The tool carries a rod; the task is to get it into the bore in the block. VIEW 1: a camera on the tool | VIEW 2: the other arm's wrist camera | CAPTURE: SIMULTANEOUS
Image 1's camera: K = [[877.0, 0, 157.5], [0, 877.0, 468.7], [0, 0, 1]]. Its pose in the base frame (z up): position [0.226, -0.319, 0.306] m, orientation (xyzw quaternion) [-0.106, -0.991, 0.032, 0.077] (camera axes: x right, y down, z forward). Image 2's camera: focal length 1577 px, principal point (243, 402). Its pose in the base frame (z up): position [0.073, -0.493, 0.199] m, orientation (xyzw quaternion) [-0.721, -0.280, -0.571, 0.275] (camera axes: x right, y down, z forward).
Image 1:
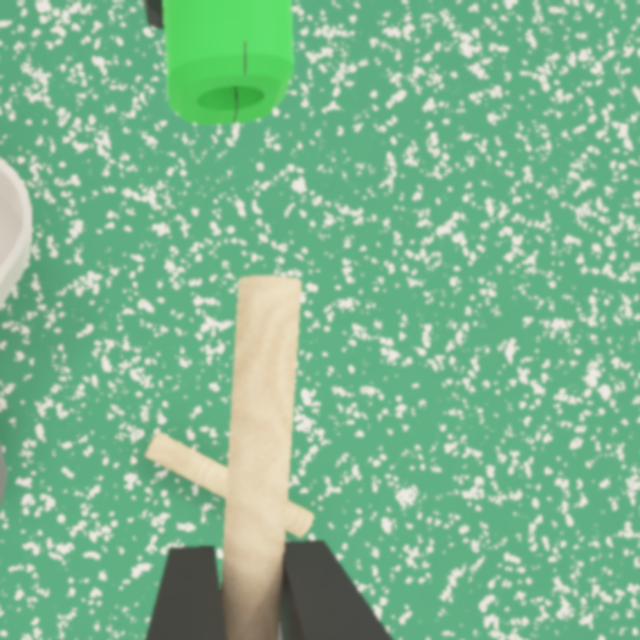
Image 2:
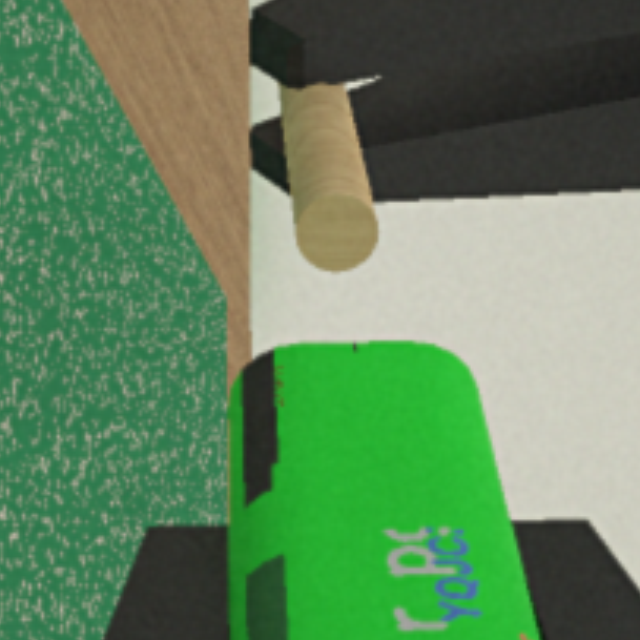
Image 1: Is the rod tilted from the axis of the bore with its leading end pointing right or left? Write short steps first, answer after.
Leading end at (270, 281)
50 mm back along its center line: (250, 597)
If it were straight, that would be at (283, 598)
The difference has a component of 33.2 px left
At about 6.32 px/mm, that's 33.2 / 6.32 = 5.3 mm
Its back end leans asin(5.3 / 50) = 6° that way, so its leading end points right
Answer: right
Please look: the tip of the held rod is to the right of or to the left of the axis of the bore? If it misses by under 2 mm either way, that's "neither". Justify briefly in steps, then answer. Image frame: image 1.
Leading end at (270, 281), bore at (230, 98)
Gap along the axis ≈ 27.7 mm
Pushed straight in, it lands at (262, 99)
Its miss has a component of 31.7 px right
Scale that way ≈ 6.57 px/mm
Offset = 31.7 / 6.57 = 4.8 mm
Answer: right
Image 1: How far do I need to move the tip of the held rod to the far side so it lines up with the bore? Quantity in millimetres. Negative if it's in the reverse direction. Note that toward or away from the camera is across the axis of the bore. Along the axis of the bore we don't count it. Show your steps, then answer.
Image 1: leading end at (270, 281), bore at (230, 98)
Image 2: leading end at (337, 233), bore at (363, 407)
Let g be the gap along the axis, d the offset away from image 1's camera, and s the offset to the right in image 1
s ≈ 4.8 mm
In image 1 it looks 26.7 mm out along the axis: 0.94 g + 0.33 d - 0.01 s = 26.7
In image 2 it looks -0.4 mm across the axis (right is positive): -0.97 d + 0.24 s = -0.4
Solving: g = 27.9 mm, d = 1.6 mm
Answer: -1.6
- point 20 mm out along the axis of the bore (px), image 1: (236, 231)
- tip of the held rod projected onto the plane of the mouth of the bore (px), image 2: (354, 366)
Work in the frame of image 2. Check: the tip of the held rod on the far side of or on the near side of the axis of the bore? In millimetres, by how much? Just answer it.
near side, 5.1 mm
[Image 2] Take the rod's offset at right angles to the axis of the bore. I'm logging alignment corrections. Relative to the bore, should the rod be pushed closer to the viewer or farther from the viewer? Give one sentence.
It should be pushed farther from the viewer.
